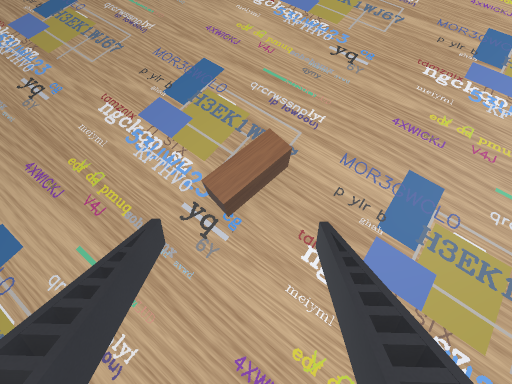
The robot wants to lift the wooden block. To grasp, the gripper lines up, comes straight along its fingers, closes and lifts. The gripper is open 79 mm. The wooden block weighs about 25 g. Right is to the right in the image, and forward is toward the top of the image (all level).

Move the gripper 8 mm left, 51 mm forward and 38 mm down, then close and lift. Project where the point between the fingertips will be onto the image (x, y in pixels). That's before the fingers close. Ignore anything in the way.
[234, 178]

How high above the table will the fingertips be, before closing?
14 mm

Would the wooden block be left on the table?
No

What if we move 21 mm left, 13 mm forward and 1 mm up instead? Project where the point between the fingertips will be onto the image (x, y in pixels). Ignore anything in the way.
[200, 207]

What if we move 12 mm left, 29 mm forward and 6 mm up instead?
[218, 176]
